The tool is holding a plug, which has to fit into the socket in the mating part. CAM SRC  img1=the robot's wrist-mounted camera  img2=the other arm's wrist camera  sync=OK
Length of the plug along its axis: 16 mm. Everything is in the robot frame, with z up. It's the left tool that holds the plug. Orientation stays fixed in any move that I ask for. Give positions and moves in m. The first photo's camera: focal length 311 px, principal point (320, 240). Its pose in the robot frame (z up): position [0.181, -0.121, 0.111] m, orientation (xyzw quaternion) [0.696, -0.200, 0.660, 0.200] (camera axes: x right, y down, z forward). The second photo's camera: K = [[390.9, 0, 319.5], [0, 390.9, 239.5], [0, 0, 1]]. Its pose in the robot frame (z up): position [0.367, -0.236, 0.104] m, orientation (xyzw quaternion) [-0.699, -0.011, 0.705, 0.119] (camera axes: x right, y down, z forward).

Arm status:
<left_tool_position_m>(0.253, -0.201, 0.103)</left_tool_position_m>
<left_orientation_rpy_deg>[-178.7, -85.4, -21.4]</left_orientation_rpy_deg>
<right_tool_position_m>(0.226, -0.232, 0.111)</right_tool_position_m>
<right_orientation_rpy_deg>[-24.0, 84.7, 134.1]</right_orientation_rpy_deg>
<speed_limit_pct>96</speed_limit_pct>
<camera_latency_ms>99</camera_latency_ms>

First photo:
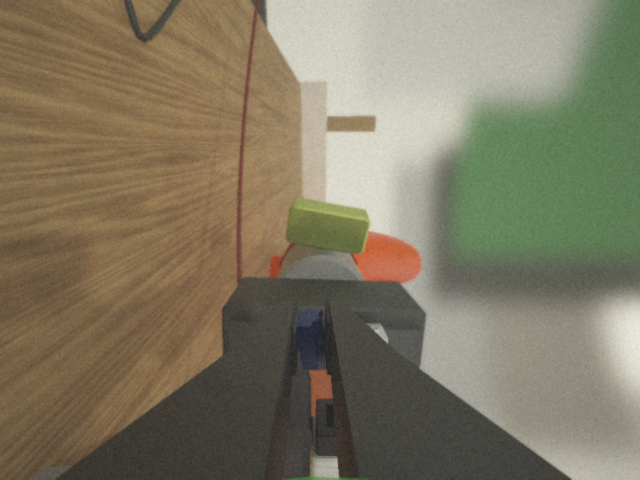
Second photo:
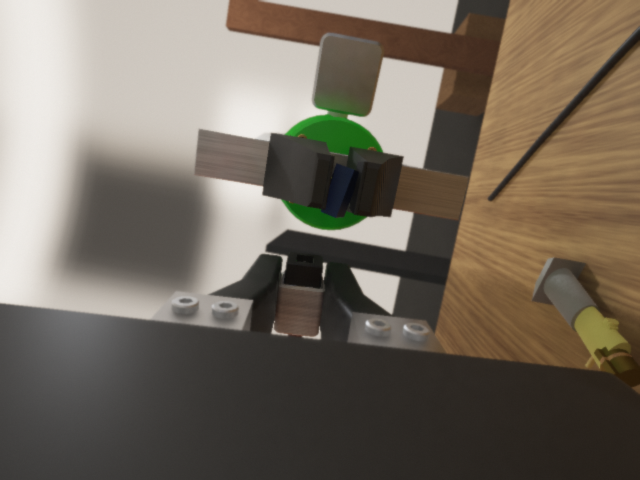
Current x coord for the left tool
0.253 m
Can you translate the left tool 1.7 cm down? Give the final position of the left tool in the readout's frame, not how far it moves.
(0.253, -0.201, 0.086)
